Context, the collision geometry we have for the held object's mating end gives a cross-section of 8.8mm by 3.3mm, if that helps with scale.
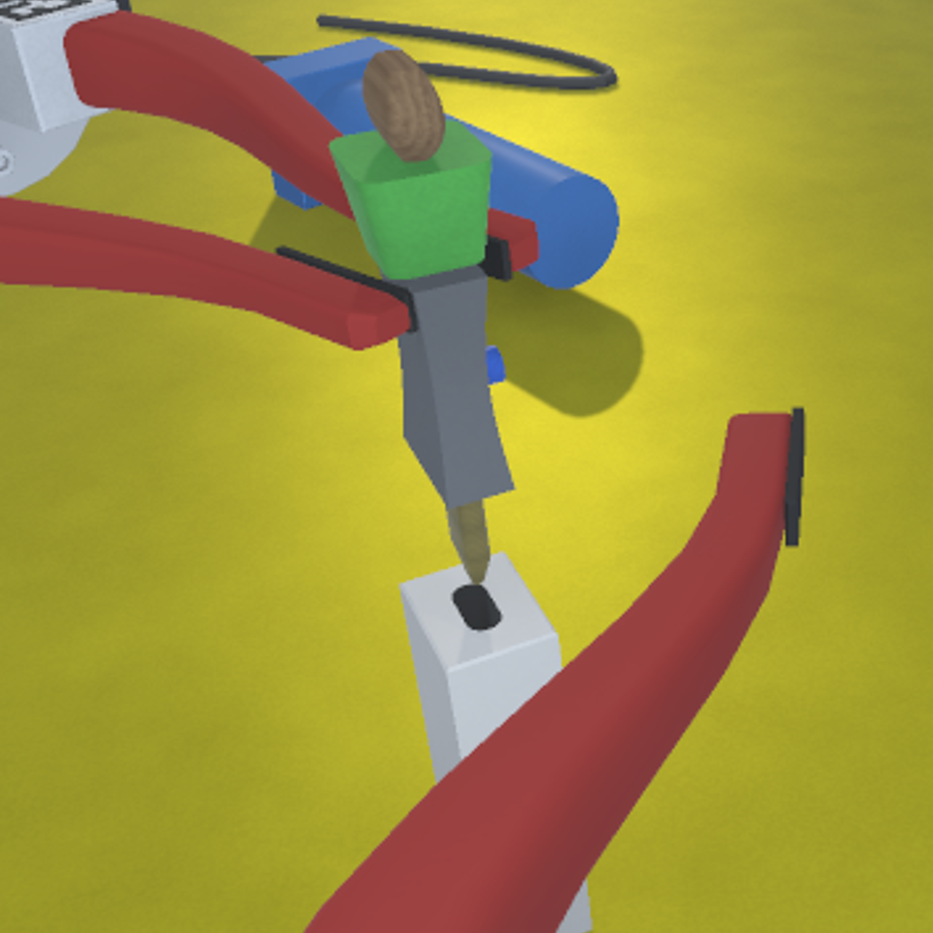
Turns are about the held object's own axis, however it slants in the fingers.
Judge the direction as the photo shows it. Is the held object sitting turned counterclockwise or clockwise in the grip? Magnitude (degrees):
28 deg clockwise
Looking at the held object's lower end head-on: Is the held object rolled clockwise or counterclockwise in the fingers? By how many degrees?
28 deg counterclockwise
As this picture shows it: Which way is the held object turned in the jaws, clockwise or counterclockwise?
Clockwise
